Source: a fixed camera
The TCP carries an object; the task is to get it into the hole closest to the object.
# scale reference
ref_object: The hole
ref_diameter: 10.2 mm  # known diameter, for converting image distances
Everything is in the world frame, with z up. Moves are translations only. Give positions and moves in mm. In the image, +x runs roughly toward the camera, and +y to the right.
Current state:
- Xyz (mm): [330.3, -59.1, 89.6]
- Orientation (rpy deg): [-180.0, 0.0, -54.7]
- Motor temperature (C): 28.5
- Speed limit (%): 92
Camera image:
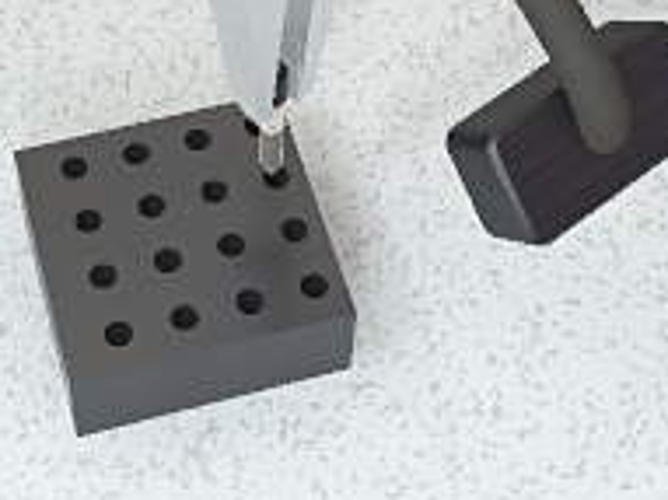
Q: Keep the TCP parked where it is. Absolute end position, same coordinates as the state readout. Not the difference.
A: [330.3, -59.1, 89.6]

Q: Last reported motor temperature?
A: 28.5 C
